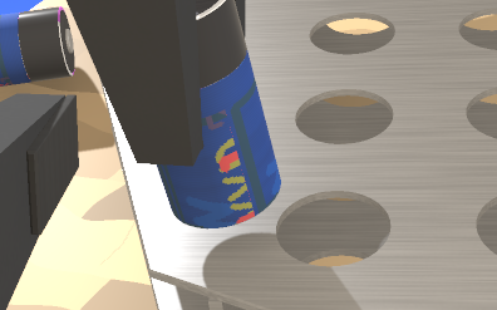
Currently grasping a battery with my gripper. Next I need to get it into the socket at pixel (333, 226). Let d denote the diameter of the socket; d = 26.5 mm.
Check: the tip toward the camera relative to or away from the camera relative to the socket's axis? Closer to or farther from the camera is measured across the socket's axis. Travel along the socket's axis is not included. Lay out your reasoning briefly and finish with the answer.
Tip at (226, 192), socket at (333, 226)
Gap along the axis ≈ 8.7 mm
Pushed straight in, it lands at (230, 221)
Its miss has a component of 17.6 px away from the camera
Scale that way ≈ 2.79 px/mm
Offset = 17.6 / 2.79 = 6.3 mm
Answer: Away
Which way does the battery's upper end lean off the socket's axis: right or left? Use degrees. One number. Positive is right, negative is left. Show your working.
Tip at (226, 192)
20 mm back along its center line: (204, 121)
If it were straight, that would be at (214, 121)
The difference has a component of 9.9 px left
At about 4.58 px/mm, that's 9.9 / 4.58 = 2.2 mm
Its upper end leans asin(2.2 / 20) = 6° that way, so its tip points right
Answer: -6
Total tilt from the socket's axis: 6°
